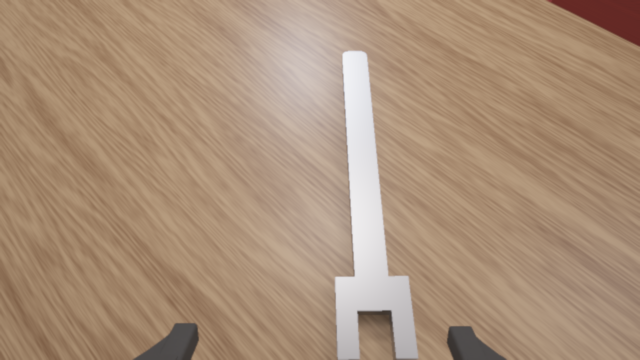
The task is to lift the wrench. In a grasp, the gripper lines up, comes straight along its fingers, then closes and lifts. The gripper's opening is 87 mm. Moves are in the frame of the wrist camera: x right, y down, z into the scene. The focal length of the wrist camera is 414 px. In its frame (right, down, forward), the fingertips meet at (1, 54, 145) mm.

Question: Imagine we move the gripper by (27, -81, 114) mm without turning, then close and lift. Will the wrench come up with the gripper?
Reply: Yes.

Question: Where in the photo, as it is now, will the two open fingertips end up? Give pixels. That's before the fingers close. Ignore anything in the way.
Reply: (295, 136) and (434, 137)
